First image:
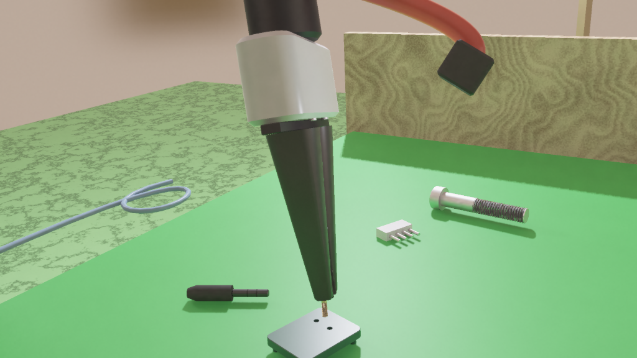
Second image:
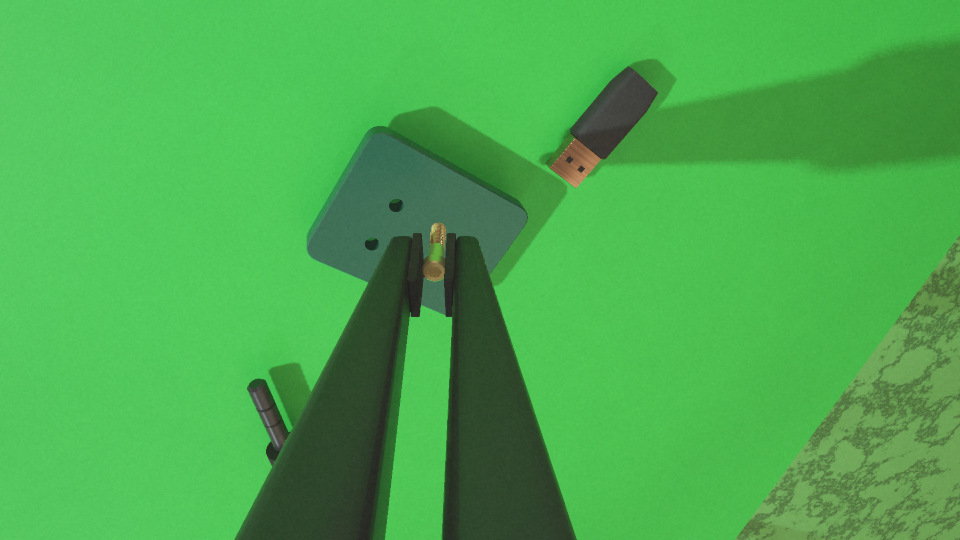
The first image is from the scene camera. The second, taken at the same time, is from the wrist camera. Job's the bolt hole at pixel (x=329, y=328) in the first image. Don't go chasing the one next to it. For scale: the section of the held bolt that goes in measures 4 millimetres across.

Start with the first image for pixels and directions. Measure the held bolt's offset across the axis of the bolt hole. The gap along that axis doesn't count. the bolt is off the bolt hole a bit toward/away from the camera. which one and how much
toward, 9 mm
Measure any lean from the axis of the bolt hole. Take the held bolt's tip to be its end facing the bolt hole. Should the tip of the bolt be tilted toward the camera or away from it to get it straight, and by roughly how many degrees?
Away from the camera, 13.6°
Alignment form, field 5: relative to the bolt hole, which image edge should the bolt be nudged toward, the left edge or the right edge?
Right edge
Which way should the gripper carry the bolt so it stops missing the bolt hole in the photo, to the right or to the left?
It should carry it to the right.
